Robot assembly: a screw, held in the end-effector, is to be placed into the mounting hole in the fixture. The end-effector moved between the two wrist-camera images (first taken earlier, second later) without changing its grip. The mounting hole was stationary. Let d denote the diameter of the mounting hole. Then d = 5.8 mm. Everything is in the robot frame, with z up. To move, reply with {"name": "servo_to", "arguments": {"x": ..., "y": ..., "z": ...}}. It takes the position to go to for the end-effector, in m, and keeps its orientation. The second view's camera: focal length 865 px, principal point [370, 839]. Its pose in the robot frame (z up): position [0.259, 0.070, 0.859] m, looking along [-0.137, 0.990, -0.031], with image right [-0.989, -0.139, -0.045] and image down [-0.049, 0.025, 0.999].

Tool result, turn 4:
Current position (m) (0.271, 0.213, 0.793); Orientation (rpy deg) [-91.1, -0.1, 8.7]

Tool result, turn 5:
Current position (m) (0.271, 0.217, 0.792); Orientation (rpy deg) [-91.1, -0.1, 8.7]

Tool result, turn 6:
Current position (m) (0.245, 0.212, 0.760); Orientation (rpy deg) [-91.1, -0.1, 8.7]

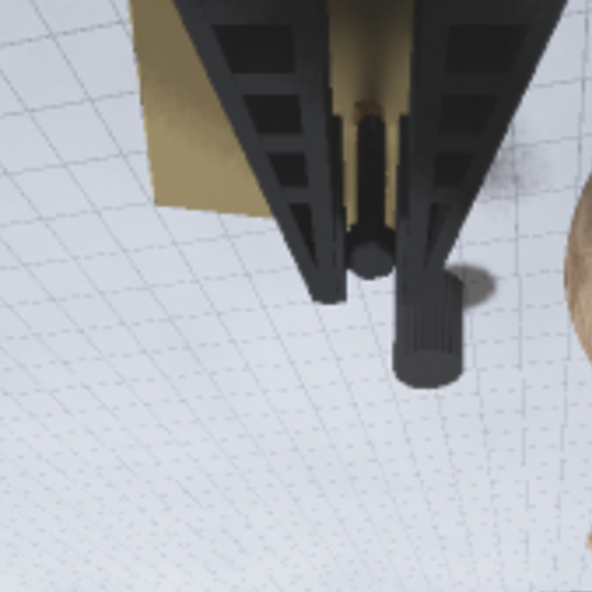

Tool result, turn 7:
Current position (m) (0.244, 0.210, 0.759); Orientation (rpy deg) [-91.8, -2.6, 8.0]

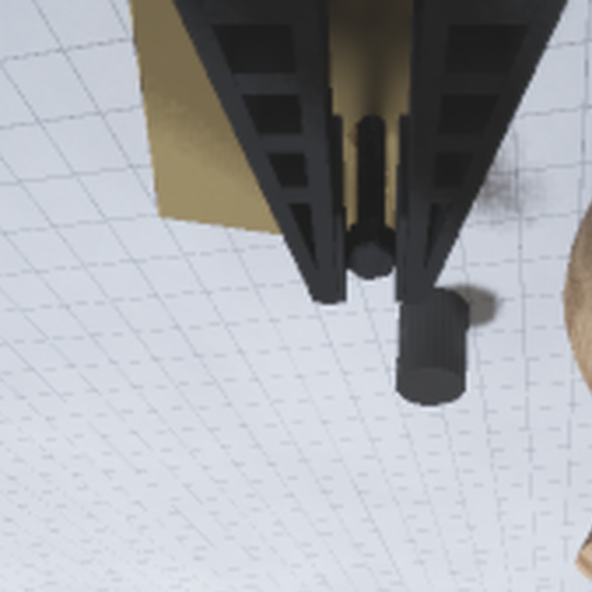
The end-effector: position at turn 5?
(0.271, 0.217, 0.792)
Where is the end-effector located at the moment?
(0.244, 0.210, 0.759)
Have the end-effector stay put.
{"name": "servo_to", "arguments": {"x": 0.244, "y": 0.210, "z": 0.759}}
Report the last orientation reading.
[-91.8, -2.6, 8.0]
